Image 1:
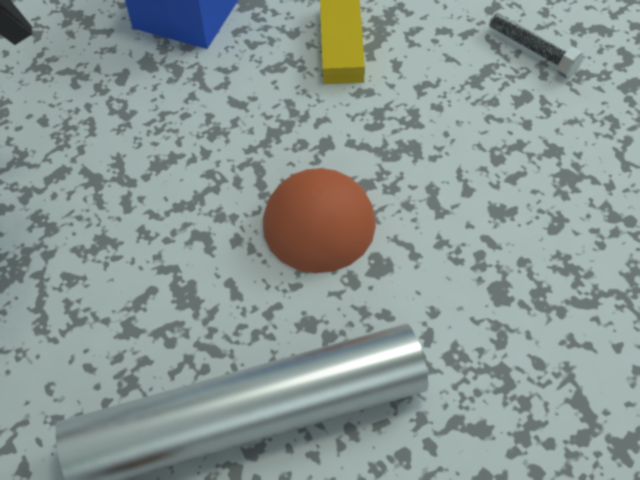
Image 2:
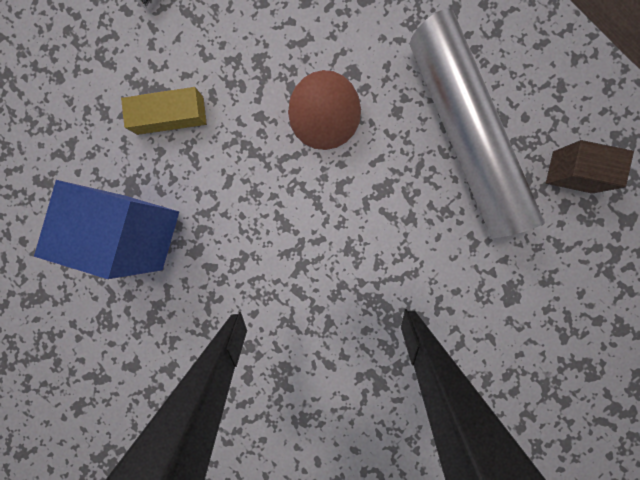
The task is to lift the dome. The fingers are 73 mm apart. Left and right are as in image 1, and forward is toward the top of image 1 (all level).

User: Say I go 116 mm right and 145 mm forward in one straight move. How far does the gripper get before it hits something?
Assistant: All the way
